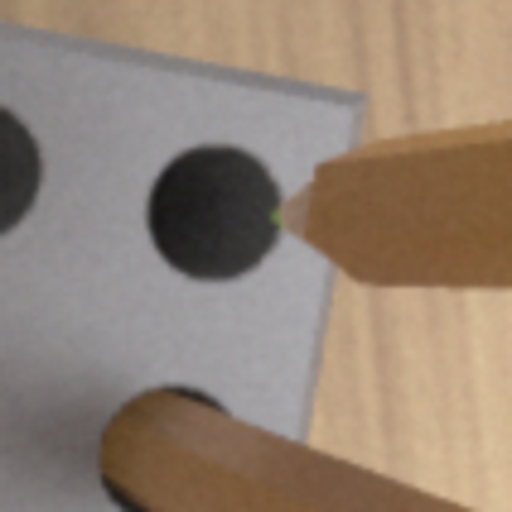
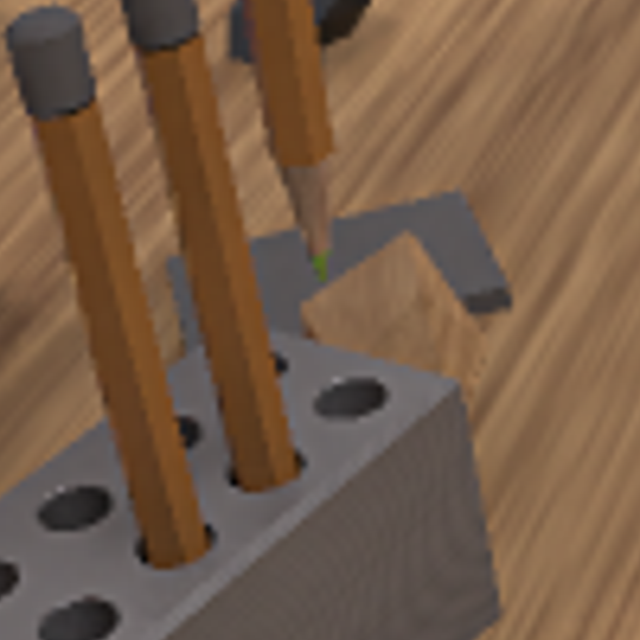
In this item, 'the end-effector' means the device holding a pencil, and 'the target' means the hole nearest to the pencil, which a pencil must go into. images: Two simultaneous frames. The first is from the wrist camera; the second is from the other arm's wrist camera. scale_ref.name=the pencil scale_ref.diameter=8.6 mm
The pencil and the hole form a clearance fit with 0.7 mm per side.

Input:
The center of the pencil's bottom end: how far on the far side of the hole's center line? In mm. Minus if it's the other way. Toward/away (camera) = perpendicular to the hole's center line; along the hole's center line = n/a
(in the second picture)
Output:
0
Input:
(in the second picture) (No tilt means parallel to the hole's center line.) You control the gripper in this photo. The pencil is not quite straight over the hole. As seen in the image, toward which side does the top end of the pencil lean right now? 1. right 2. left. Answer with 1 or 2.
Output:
1
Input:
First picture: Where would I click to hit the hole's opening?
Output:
(215, 212)
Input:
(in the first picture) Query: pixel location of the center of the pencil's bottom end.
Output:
(278, 217)
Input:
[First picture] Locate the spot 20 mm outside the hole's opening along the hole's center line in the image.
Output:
(293, 217)
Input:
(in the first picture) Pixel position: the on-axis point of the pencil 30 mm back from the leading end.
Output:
(442, 207)
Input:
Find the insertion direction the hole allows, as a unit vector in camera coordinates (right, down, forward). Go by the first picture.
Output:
[-0.39, 0.06, 0.92]
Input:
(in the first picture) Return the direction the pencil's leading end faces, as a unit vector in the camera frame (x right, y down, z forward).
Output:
[-0.40, 0.09, 0.91]
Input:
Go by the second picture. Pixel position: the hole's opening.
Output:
(350, 398)
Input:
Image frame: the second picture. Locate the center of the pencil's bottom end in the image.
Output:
(323, 281)
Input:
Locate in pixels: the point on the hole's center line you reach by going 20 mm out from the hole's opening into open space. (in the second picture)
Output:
(323, 268)
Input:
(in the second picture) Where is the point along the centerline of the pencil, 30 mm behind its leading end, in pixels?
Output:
(287, 69)
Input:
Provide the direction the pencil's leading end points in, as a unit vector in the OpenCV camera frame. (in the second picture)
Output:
[0.14, 0.88, 0.46]
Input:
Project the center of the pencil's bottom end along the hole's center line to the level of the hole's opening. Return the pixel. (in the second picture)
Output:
(347, 397)
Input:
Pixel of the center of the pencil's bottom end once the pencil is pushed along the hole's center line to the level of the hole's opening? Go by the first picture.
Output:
(210, 213)
